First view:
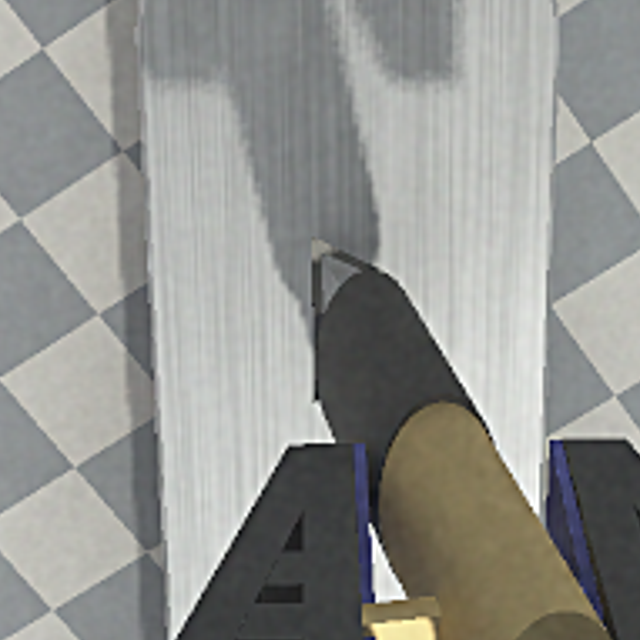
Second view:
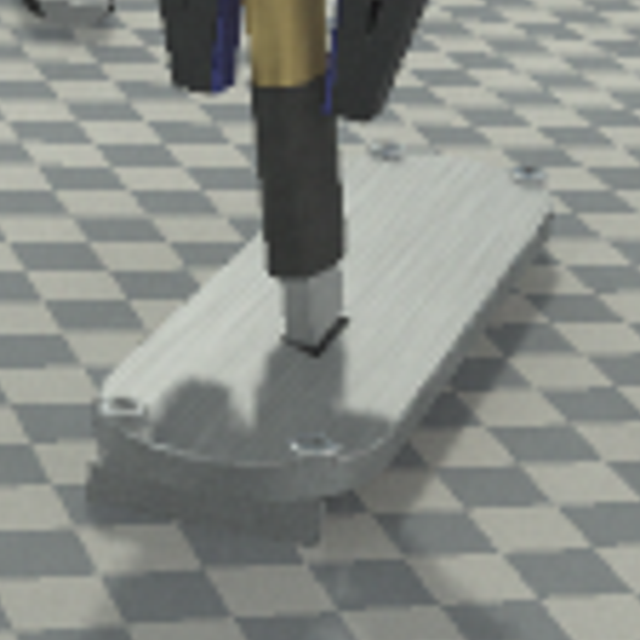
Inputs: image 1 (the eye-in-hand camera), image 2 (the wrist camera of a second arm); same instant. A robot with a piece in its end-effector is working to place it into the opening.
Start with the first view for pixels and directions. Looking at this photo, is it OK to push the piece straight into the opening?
No. Swing the piece's back end 10.4° left, pivoting on its tip. Then guide it straight in.

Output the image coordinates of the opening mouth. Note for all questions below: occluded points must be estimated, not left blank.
x=346, y=320

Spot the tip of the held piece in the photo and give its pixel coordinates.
x=346, y=320

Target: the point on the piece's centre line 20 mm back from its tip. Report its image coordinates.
x=406, y=436

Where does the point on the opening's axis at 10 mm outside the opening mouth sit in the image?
x=349, y=378

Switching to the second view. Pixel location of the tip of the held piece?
x=313, y=328

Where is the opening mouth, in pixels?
x=313, y=333

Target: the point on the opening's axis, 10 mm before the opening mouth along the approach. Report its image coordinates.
x=322, y=247

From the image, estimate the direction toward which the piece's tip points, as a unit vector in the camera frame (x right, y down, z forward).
[0.06, 0.94, 0.33]

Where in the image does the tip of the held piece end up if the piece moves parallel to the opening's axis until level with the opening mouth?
x=312, y=333

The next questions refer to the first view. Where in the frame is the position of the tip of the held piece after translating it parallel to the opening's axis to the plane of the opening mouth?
x=346, y=317
